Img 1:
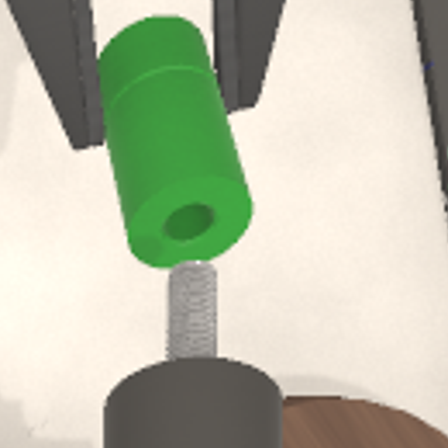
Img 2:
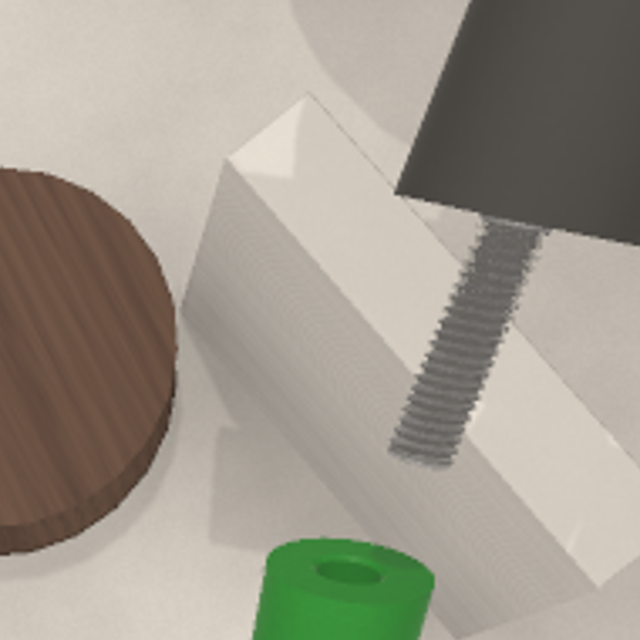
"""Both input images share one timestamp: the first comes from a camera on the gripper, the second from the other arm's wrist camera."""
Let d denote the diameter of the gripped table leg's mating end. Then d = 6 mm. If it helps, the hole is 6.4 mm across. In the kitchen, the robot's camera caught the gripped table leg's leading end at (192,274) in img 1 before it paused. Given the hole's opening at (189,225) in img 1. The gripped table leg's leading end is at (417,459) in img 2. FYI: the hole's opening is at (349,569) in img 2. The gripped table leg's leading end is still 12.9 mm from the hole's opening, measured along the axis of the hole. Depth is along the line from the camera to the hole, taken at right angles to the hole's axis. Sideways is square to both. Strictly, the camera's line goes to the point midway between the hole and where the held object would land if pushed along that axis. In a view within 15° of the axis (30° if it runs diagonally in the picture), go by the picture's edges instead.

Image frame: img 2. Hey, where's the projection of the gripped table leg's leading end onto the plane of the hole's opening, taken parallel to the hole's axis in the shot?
(385,588)
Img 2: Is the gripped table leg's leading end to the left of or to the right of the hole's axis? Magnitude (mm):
right, 3.7 mm
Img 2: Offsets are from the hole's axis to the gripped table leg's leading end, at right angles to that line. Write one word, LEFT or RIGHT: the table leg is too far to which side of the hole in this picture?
RIGHT
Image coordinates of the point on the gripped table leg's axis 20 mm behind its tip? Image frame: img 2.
(515,223)
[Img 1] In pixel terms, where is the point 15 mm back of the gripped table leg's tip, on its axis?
(191,372)
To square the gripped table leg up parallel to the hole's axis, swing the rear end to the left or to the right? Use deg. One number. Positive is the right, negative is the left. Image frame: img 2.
-8
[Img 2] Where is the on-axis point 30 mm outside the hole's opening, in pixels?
(423,249)
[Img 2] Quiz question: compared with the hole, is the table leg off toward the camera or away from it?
Toward it
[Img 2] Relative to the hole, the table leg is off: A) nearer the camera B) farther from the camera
A
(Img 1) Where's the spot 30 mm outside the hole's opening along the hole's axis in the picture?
(233,400)
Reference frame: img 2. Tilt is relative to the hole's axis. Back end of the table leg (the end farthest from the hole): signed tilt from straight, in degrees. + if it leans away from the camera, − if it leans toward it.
6°
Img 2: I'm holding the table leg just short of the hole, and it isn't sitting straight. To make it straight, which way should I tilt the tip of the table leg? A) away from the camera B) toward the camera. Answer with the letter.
A
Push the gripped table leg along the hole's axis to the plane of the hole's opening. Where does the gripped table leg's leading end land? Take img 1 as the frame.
(174,202)
